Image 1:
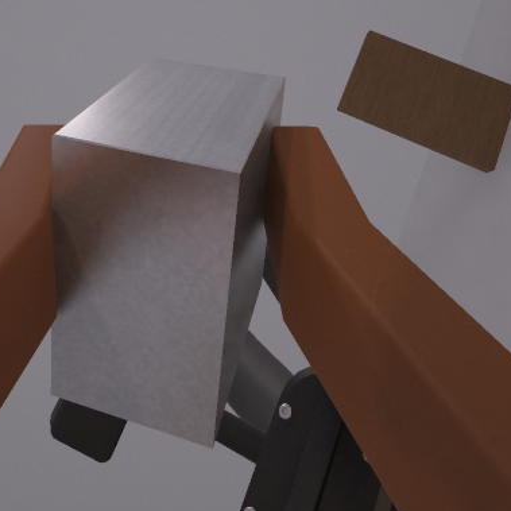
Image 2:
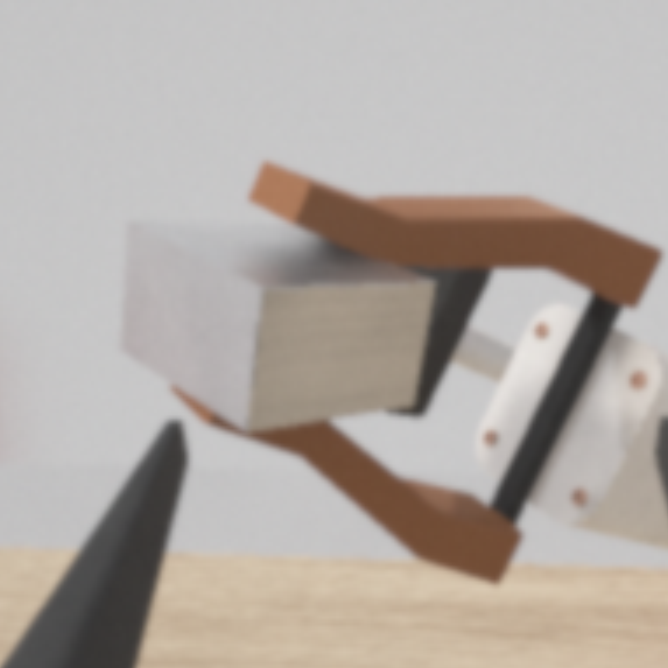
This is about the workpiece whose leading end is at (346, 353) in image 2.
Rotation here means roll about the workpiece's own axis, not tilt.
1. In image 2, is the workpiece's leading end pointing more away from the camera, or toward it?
Toward
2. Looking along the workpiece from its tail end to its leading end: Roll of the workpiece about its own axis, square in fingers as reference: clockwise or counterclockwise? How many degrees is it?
18° clockwise
